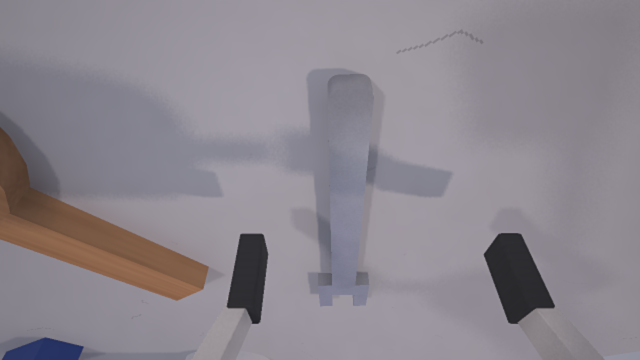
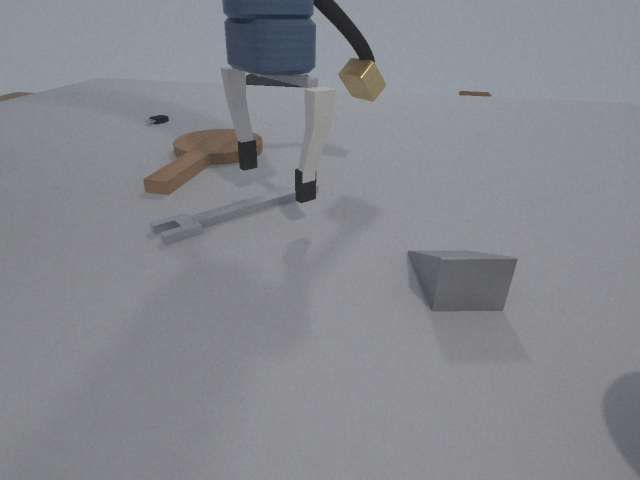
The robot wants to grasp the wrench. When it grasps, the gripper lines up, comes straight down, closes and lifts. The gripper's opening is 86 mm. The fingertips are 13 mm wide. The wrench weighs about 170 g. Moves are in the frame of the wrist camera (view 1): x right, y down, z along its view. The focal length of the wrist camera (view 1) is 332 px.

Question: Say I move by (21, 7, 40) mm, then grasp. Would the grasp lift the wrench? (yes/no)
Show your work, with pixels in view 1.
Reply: Open fingertips: (321, 242) and (490, 242)
Their height above the table: 4 mm
Way in: clear.
The fingers overlap it by 4 mm from their tips.
Width at the pads: 13 mm
Once gripped, the pads press on it head-on.
Weight: about 170 g
Center of mass: (344, 240), 2 mm horizontally from the middle of where it's gripped
The pads can hold that.
Answer: yes
